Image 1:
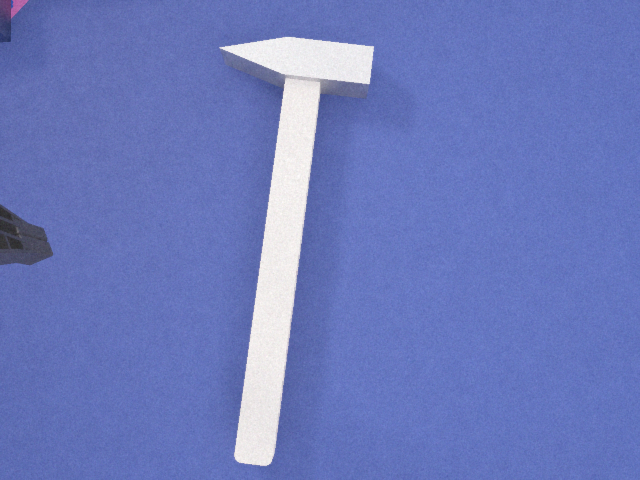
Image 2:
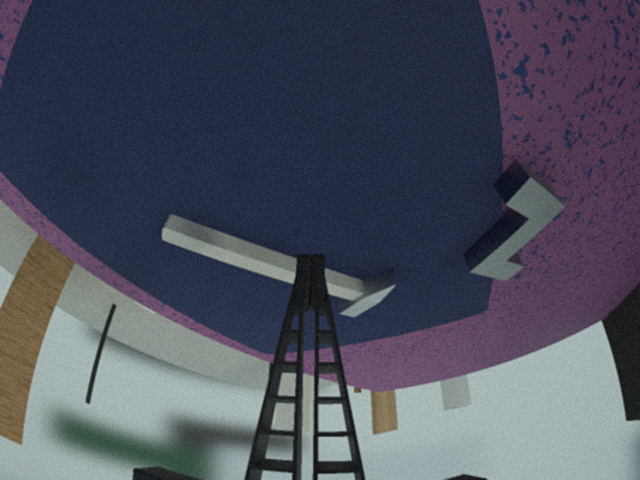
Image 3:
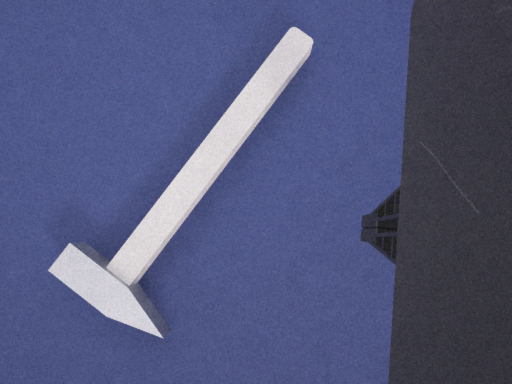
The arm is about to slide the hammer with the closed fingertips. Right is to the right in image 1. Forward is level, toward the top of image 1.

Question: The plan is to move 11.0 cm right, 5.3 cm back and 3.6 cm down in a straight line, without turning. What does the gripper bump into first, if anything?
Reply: Nothing
